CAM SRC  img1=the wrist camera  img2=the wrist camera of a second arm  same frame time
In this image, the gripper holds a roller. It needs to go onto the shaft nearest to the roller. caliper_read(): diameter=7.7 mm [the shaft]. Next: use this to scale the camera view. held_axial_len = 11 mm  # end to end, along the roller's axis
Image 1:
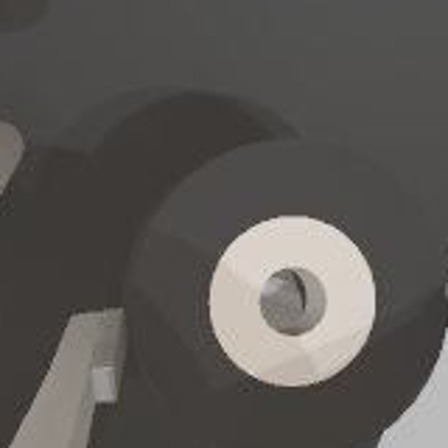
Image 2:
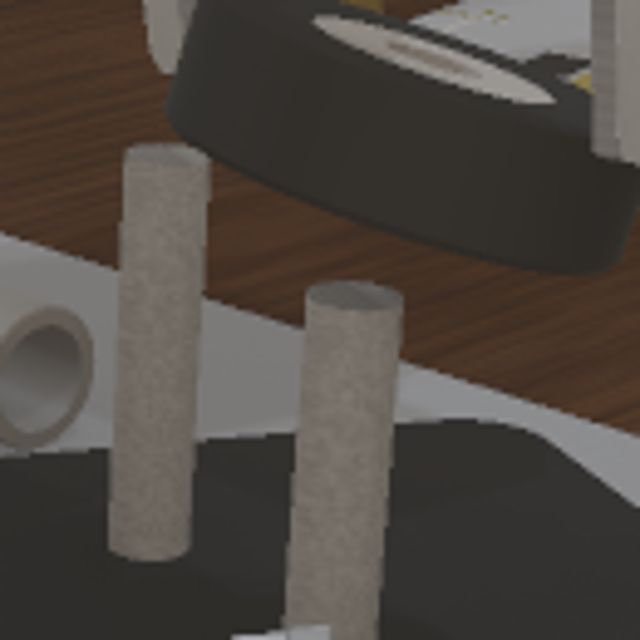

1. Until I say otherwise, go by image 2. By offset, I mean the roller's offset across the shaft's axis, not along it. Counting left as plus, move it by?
2.2 mm

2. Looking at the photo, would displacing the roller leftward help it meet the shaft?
Yes

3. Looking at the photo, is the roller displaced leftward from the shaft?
No

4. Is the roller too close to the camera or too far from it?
Too far

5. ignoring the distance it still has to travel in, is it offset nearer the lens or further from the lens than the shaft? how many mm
further from the lens, 2.8 mm

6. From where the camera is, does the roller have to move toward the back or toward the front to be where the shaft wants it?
front

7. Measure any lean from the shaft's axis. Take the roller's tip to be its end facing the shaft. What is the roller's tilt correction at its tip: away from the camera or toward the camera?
The tip needs 5° away from the camera.

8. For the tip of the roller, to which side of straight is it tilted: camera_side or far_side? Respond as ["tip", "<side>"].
["tip", "camera_side"]

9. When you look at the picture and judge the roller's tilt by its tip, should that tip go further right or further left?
The tip should go further right.

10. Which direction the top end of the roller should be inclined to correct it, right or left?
It should be inclined to the left.
